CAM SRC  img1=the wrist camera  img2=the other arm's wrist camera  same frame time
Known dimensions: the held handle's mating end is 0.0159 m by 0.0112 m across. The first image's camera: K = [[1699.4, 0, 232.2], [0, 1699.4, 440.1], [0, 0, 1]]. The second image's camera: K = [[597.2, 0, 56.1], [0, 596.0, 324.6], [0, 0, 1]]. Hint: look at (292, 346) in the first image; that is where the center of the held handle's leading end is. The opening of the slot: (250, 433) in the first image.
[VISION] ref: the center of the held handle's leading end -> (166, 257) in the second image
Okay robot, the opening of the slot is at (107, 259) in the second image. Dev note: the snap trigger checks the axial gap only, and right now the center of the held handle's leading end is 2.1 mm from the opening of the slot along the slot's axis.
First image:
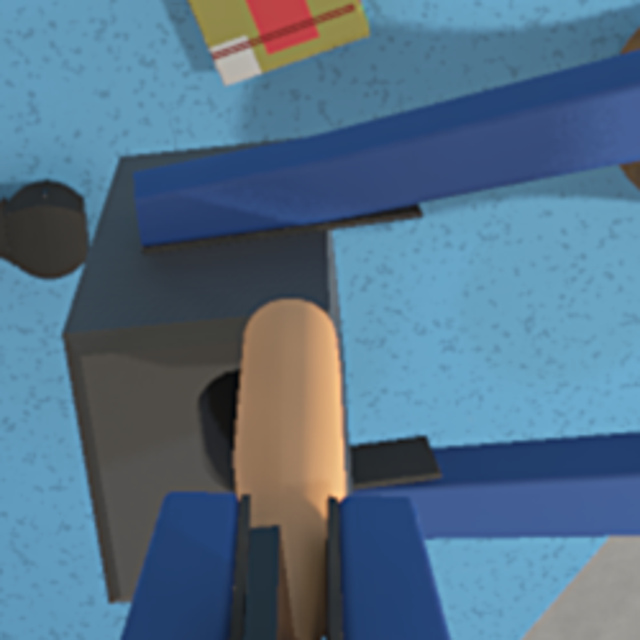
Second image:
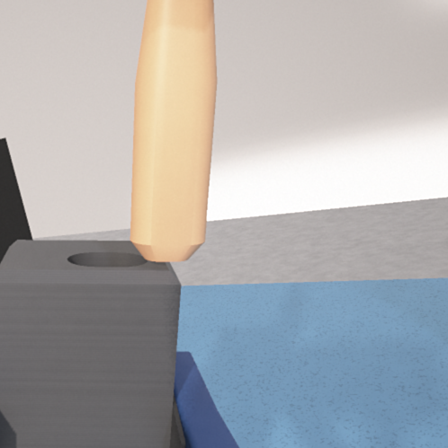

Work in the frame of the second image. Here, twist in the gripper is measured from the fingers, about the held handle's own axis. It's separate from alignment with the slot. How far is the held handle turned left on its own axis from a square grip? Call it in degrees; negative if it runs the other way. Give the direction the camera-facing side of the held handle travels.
-7

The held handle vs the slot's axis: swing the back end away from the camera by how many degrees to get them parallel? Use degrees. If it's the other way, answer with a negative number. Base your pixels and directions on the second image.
0

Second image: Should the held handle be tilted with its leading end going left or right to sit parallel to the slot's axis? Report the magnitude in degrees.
0 deg

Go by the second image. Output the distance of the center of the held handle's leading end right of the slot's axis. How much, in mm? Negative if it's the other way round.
13.1

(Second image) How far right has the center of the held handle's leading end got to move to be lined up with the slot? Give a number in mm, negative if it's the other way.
-13.1

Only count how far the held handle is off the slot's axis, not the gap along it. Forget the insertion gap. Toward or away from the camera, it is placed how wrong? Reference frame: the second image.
Too much toward the camera

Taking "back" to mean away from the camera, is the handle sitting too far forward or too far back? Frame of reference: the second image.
too far forward
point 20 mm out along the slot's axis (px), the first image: (245, 507)
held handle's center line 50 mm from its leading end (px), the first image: (288, 550)
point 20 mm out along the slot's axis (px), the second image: (109, 170)
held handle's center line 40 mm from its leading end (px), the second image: (177, 56)
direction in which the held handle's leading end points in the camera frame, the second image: [0.01, 0.94, 0.34]
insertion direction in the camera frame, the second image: [0.00, 0.94, 0.35]
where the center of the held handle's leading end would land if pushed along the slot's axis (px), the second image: (165, 267)
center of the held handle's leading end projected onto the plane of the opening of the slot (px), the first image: (292, 339)
